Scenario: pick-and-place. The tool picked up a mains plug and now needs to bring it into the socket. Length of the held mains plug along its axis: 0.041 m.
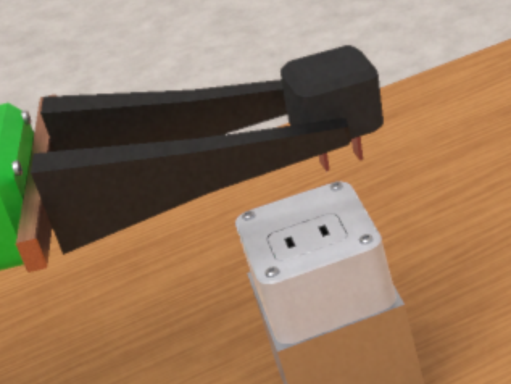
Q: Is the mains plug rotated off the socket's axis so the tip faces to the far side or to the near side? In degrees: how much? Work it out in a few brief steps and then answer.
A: If it were straight, the mains plug would be seen about 61° from end-on
It's seen about 55° from end-on
Its back end leans 61 - 55 = 6° to the near side, so its tip points to the far side
Answer: far side, 6 degrees
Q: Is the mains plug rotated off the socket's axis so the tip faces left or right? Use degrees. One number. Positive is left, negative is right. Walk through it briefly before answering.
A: Tip at (341,161)
30 mm back along its center line: (332,92)
If it were straight, that would be at (322,89)
The difference has a component of 8.1 px right
At about 2.94 px/mm, that's 8.1 / 2.94 = 2.8 mm
Its back end leans asin(2.8 / 30) = 5° that way, so its tip points left
Answer: 5
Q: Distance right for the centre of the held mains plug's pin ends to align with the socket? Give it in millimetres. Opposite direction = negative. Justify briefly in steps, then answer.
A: Tip at (341,161), socket at (307,236)
Gap along the axis ≈ 25.2 mm
Pushed straight in, it lands at (356,219)
Its miss has a component of 52.6 px right
Scale that way ≈ 2.8 px/mm
Offset = 52.6 / 2.8 = 18.8 mm
Answer: -18.8
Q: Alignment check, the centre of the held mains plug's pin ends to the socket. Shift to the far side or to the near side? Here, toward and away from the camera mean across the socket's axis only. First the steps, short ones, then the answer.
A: Tip at (341,161), socket at (307,236)
Gap along the axis ≈ 25.2 mm
Pushed straight in, it lands at (356,219)
Its miss has a component of 2.9 px to the far side
Scale that way ≈ 1.42 px/mm
Offset = 2.9 / 1.42 = 2.0 mm
Answer: near side
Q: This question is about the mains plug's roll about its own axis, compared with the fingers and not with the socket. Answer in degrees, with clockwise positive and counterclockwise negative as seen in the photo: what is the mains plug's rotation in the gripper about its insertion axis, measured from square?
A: -14°
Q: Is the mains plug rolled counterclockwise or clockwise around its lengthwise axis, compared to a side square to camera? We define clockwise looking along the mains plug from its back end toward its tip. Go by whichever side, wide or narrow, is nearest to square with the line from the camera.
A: counterclockwise
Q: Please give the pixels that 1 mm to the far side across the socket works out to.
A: 1.4
